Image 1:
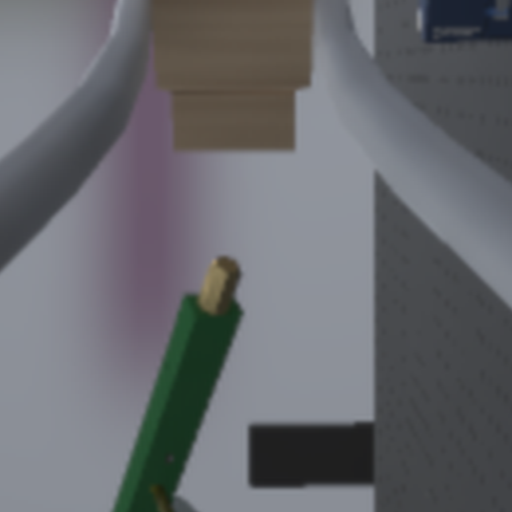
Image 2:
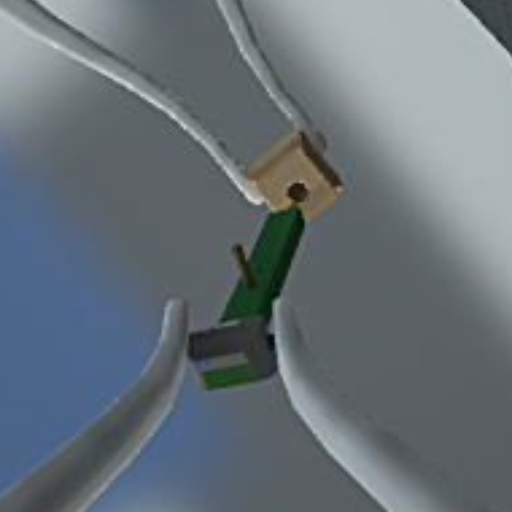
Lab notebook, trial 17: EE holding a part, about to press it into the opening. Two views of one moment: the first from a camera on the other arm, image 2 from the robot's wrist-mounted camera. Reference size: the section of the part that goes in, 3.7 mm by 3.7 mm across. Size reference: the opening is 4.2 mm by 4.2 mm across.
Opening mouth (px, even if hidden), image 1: (233, 116)
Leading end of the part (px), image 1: (227, 264)
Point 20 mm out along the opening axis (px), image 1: (235, 252)
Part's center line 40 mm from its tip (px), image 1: (151, 480)
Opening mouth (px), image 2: (298, 192)
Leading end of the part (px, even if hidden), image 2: (292, 206)
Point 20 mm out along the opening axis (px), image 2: (305, 215)
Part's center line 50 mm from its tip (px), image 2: (241, 330)
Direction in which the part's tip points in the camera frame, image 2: [0.22, -0.29, 0.93]
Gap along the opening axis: 19 mm
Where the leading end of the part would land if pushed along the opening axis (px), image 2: (286, 185)
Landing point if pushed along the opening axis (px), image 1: (225, 131)

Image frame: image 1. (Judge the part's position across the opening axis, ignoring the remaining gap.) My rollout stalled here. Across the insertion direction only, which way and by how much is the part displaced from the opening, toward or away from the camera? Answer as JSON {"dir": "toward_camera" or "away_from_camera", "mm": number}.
{"dir": "toward_camera", "mm": 3}

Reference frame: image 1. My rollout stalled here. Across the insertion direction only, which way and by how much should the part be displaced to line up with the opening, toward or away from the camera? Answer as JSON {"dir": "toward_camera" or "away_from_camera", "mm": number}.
{"dir": "away_from_camera", "mm": 3}

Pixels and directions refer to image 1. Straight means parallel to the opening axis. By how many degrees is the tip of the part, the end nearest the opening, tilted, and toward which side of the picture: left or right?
15° to the right

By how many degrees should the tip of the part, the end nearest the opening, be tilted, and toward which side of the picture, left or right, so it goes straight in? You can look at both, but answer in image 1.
15° to the left

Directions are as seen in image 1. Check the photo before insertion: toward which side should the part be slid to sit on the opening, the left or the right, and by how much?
The right, 1 mm

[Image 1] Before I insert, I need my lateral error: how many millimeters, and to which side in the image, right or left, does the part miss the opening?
1 mm, left

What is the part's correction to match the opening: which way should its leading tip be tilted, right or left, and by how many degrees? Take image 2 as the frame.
Left, 12 degrees

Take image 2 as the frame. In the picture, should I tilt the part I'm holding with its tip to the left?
Yes
